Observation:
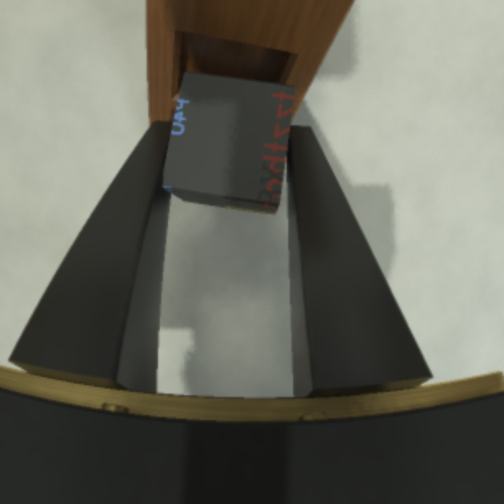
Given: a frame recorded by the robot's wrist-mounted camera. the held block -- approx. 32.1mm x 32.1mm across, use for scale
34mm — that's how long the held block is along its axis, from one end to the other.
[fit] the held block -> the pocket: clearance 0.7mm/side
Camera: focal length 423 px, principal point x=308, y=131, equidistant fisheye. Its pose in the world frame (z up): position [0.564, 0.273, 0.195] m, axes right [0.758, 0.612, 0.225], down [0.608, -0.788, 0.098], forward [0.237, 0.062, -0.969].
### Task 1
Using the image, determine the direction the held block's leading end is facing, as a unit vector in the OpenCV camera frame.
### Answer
[0.12, -0.95, 0.28]
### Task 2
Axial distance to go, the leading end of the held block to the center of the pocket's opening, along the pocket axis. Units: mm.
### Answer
6.3 mm
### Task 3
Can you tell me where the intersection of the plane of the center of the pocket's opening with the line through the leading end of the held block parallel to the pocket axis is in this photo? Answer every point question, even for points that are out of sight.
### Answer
x=244, y=81
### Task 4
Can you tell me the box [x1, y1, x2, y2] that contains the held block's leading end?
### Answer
[187, 71, 293, 118]
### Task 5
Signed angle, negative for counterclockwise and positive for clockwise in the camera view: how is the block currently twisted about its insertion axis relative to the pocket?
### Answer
-10°
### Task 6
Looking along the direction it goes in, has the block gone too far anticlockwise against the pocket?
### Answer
Yes
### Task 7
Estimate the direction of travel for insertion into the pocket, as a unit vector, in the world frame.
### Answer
[-0.38, 0.72, -0.58]
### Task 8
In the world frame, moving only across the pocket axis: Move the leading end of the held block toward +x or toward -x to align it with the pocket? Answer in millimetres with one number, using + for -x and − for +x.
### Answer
+4.6
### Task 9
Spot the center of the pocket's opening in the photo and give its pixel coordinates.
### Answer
x=228, y=78
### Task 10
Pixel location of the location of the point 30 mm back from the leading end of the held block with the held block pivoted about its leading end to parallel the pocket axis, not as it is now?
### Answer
x=231, y=184
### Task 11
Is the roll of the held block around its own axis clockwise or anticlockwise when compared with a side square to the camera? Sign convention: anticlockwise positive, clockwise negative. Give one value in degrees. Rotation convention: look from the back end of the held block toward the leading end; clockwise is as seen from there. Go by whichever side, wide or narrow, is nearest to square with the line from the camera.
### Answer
+6
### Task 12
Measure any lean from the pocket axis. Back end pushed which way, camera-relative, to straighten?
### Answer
Toward the camera.
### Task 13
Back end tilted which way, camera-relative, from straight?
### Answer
Away from the camera.
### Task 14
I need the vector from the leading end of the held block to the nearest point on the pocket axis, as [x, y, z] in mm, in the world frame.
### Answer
[-4.6, -2.5, -0.1]
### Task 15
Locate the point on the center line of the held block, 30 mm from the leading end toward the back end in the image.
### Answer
x=226, y=190
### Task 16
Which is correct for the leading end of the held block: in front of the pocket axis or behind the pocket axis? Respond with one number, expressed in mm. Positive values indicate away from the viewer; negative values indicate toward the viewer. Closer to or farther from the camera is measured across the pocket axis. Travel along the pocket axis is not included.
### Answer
+0.2
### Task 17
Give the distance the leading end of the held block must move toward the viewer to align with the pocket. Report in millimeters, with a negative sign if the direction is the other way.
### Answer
+0.2
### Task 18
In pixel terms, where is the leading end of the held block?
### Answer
x=241, y=97
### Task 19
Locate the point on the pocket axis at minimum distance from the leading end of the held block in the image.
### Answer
x=225, y=94
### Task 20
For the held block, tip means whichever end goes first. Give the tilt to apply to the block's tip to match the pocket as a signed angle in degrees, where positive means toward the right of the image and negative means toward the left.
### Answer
-2°
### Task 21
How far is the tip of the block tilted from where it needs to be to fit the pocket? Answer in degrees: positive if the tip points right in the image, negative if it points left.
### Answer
+2°
